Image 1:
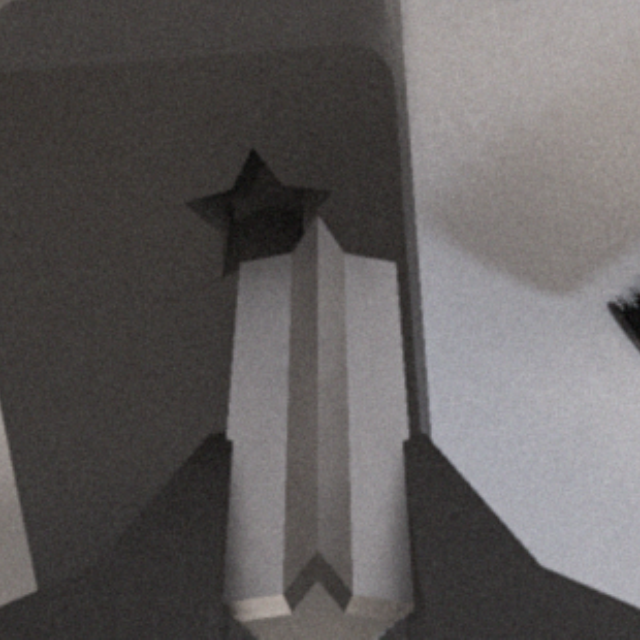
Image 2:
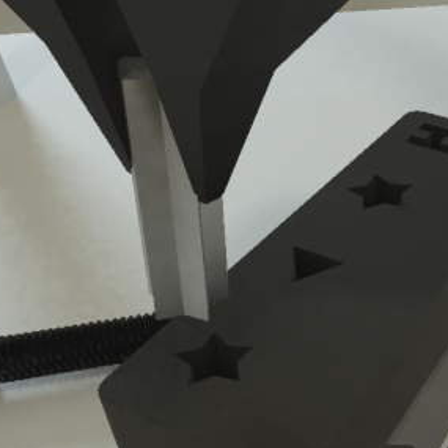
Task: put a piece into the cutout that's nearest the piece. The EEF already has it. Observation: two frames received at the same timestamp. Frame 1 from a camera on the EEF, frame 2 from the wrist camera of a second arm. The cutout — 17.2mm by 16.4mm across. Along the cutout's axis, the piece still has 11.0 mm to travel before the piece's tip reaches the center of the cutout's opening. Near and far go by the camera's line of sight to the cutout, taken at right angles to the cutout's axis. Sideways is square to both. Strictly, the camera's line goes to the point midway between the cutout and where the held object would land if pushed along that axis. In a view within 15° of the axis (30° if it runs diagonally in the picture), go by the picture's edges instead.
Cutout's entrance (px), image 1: [260, 218]
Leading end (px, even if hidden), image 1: [317, 277]
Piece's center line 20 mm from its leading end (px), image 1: [317, 397]
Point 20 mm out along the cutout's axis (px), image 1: [252, 305]
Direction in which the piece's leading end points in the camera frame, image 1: [0.00, -0.50, 0.87]
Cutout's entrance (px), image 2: [214, 359]
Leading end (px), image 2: [188, 305]
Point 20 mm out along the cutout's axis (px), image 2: [199, 287]
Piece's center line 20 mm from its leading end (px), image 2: [178, 220]
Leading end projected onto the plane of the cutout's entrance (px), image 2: [196, 343]
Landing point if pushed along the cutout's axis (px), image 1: [318, 231]

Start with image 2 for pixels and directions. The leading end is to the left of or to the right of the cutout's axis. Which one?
Left

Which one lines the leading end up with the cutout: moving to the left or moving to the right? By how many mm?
2.9 mm right

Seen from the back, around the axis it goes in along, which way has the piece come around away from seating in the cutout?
Clockwise

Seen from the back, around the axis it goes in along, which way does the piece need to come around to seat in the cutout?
Counterclockwise

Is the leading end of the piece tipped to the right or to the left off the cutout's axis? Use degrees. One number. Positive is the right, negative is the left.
-4.9

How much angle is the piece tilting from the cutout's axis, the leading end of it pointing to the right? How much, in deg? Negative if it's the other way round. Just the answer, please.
-4.9

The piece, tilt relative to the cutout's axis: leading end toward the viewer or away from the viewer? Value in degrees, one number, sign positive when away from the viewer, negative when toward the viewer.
-4.6

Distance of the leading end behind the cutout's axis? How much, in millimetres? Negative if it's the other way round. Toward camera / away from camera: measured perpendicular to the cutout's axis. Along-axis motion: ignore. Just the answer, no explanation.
6.1

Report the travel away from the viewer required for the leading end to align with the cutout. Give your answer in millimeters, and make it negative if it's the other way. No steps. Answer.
-6.1
